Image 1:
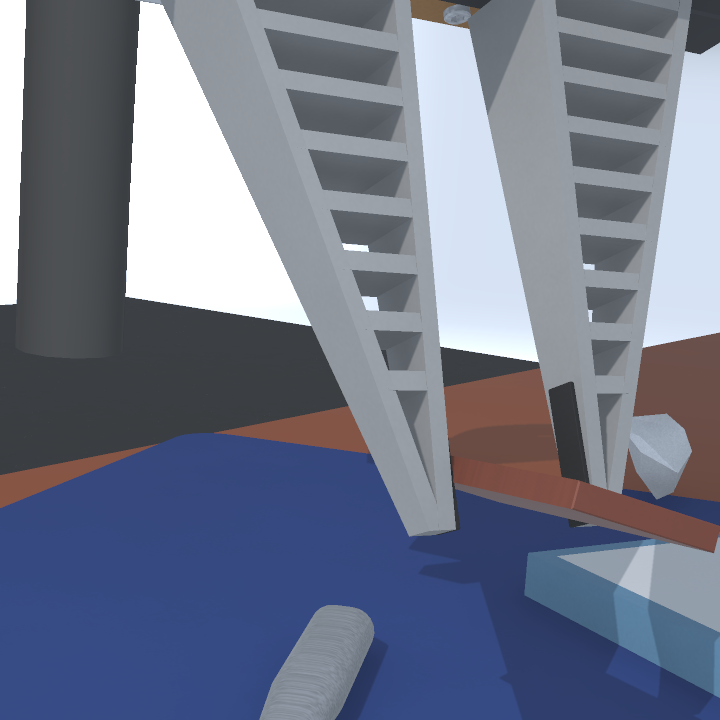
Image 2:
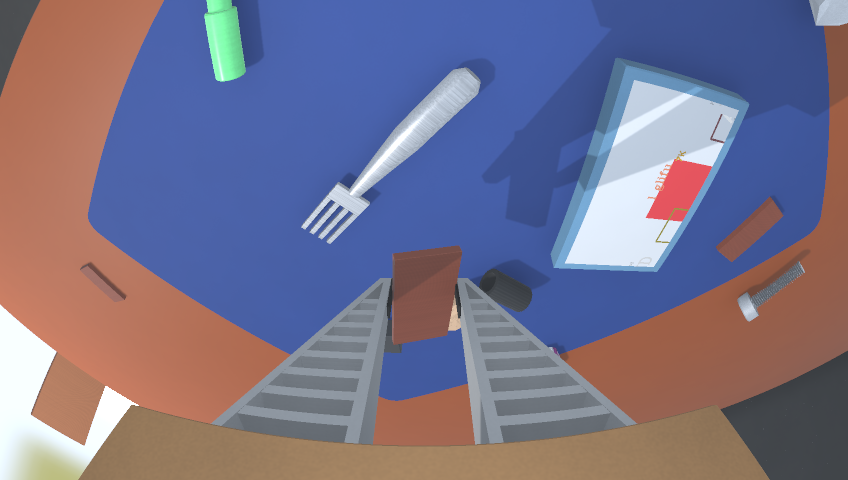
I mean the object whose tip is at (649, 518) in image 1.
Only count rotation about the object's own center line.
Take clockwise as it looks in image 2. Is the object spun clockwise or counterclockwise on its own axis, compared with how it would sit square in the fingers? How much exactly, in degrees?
15 deg counterclockwise
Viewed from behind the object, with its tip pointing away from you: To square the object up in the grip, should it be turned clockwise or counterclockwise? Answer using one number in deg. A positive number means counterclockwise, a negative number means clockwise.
-15
